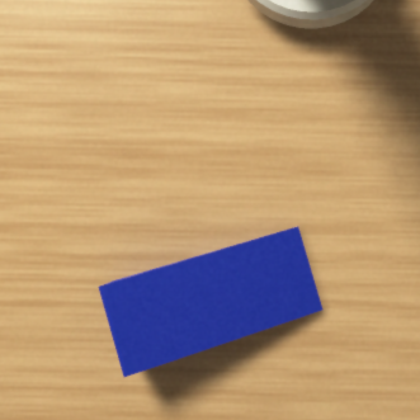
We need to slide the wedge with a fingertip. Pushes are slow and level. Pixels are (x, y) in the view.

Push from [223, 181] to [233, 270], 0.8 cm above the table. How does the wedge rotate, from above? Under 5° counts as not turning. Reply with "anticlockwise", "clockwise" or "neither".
clockwise
